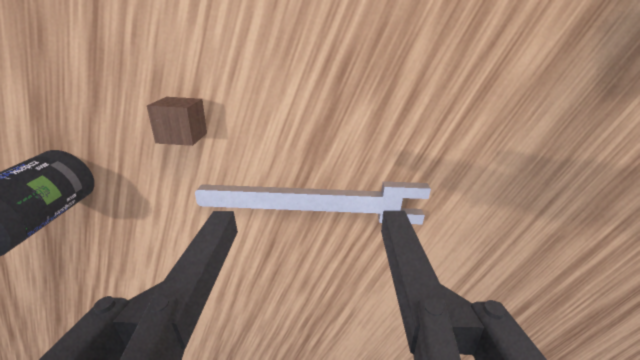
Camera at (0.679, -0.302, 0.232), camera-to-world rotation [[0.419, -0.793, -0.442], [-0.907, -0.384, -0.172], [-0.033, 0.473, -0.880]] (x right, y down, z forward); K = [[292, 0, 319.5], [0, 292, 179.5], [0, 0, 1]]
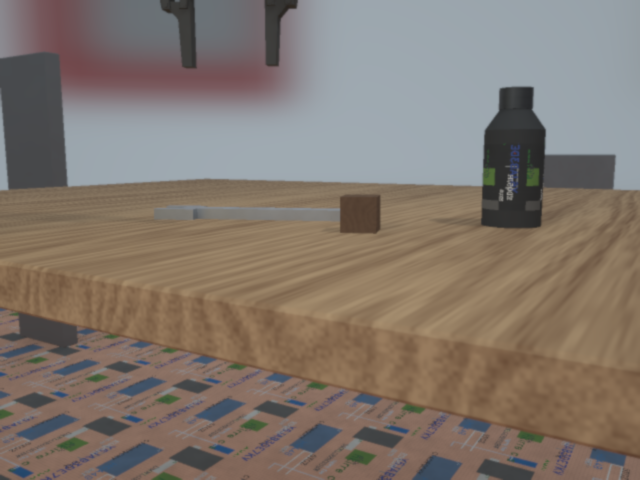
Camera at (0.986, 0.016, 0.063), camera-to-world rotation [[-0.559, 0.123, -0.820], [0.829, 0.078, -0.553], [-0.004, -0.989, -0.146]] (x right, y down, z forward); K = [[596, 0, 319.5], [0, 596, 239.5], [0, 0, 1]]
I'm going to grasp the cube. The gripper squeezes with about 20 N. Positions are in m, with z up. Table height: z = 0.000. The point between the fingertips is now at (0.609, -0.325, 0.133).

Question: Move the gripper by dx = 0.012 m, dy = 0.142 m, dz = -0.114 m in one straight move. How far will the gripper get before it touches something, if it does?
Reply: All the way
